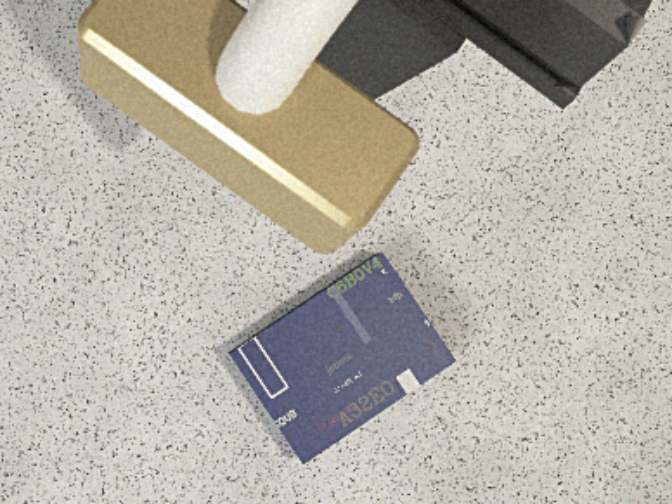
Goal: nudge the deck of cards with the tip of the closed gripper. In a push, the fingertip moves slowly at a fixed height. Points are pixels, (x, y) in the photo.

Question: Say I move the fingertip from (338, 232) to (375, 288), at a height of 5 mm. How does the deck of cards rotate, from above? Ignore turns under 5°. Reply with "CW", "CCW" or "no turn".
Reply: CW
